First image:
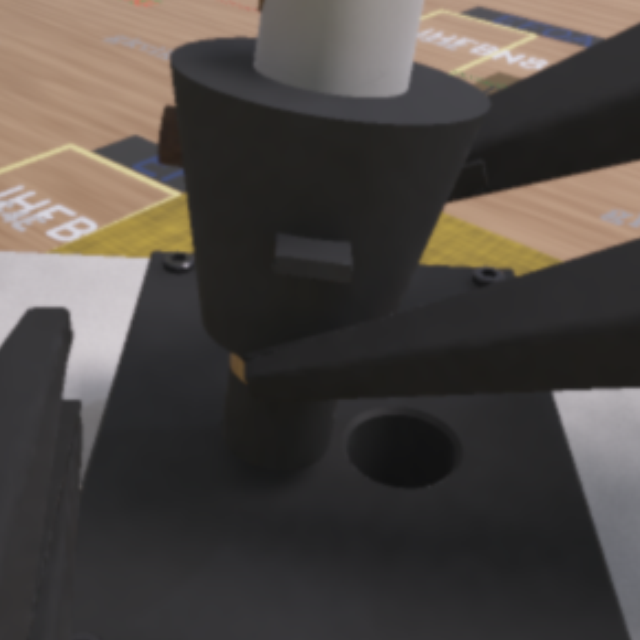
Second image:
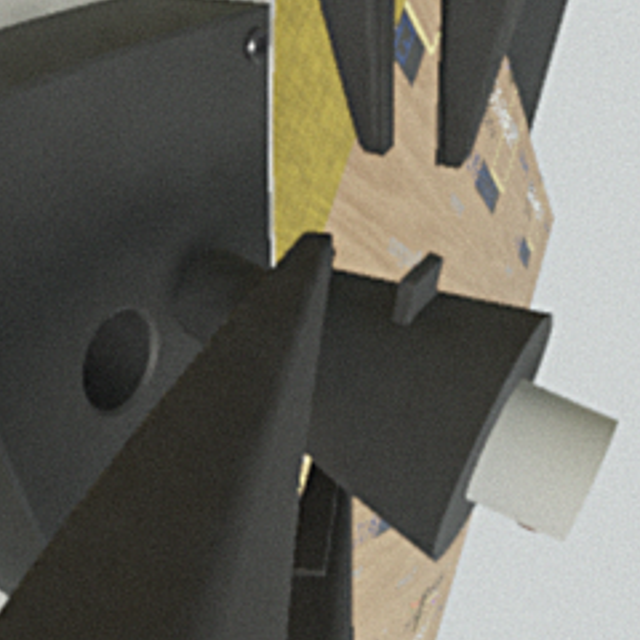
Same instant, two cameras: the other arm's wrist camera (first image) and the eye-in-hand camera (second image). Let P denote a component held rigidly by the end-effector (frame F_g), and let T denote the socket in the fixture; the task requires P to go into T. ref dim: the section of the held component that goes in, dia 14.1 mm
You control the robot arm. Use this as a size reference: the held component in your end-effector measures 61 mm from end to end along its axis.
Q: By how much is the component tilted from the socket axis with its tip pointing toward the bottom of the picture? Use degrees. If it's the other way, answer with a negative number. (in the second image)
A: -9
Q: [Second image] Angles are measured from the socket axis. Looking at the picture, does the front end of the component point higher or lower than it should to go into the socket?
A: higher
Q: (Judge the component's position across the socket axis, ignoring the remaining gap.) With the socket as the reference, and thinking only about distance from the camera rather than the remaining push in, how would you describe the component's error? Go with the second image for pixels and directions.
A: Further from the camera than the target
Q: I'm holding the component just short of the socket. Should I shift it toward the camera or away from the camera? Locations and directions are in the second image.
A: I should shift it toward the camera.
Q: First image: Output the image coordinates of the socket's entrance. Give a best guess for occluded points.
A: [401, 445]
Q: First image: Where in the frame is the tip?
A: [275, 438]
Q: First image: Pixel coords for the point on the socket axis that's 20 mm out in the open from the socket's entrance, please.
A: [417, 320]
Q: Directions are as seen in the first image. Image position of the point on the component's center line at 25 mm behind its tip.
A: [302, 262]
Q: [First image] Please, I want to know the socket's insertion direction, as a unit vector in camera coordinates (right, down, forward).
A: [-0.05, 0.87, 0.49]
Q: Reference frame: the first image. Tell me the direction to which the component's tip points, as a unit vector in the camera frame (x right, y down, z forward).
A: [-0.14, 0.91, 0.38]
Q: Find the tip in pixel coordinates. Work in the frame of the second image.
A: [204, 290]
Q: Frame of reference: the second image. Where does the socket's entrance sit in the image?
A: [122, 362]
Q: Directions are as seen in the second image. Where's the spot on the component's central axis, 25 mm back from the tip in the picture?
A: [344, 365]
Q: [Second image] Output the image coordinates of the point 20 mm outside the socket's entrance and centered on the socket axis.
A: [240, 411]
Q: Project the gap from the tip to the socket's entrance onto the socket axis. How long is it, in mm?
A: 3 mm
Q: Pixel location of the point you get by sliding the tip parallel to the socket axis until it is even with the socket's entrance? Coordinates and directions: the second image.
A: [190, 285]
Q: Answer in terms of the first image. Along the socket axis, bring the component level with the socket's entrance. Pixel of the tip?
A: [274, 455]
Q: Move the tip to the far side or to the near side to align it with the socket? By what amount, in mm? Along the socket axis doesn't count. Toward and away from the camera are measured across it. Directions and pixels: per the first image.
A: 4 mm to the far side
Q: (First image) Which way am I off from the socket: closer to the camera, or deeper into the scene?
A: Closer to the camera.
